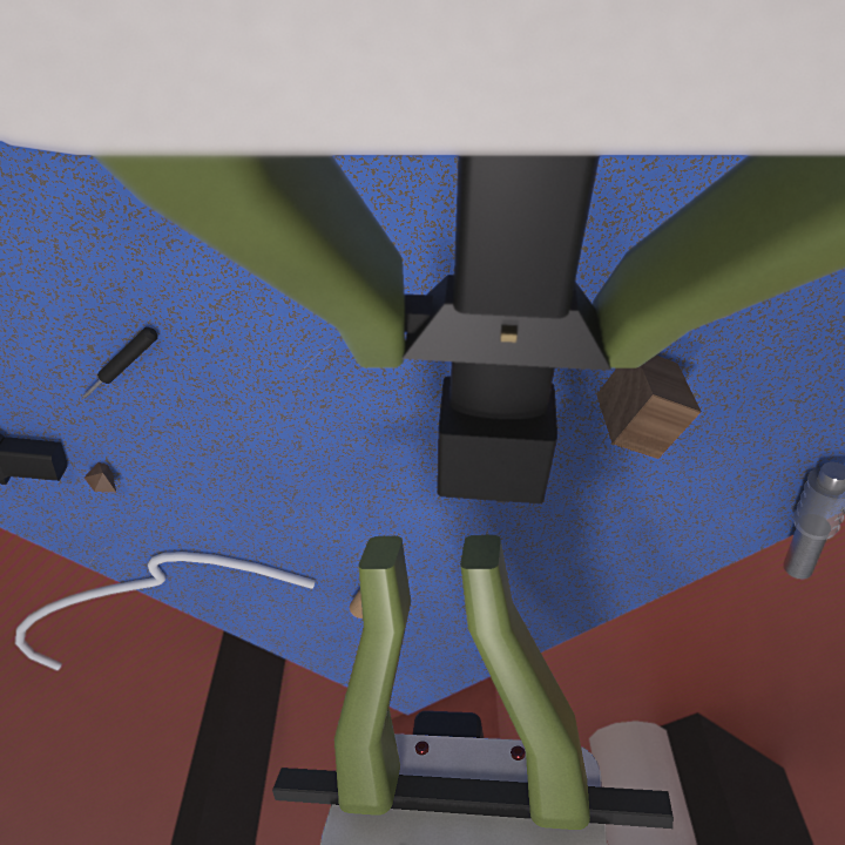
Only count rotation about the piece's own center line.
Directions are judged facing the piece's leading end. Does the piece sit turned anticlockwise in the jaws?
yes

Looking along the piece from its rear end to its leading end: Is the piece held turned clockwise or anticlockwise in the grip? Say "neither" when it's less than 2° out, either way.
clockwise

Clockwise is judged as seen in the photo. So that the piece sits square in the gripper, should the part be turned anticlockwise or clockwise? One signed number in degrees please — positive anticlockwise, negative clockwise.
5.4
